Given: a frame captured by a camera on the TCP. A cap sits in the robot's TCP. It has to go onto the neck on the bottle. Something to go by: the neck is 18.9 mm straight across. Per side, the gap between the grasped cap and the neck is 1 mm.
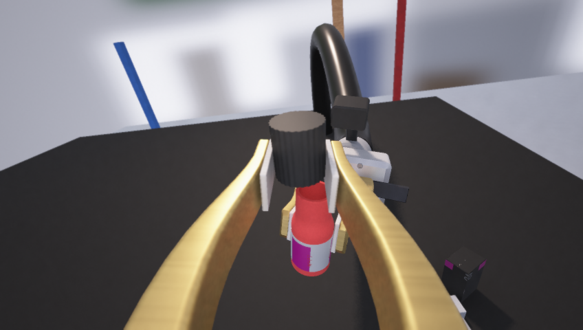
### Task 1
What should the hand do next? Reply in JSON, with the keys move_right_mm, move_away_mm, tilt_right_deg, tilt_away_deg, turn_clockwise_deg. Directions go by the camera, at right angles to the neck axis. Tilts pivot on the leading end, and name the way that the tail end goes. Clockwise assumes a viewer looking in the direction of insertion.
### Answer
{"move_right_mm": 7.2, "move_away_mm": -1.8, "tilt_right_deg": 5, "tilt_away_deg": 2, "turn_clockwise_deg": 0}

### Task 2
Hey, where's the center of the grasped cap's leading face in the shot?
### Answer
[300, 172]

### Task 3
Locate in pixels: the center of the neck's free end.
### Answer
[314, 190]

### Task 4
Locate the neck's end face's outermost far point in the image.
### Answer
[314, 179]

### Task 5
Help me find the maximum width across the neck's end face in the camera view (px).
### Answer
38 px

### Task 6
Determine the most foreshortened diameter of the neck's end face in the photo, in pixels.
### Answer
22 px

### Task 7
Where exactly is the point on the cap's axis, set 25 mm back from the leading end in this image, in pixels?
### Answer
[297, 124]

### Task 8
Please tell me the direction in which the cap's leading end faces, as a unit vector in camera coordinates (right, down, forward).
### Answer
[0.08, 0.85, 0.52]

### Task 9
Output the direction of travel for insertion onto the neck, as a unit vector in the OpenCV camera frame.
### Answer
[0.00, 0.87, 0.50]

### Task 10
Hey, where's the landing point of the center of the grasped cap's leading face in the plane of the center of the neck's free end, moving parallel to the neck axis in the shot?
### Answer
[300, 187]
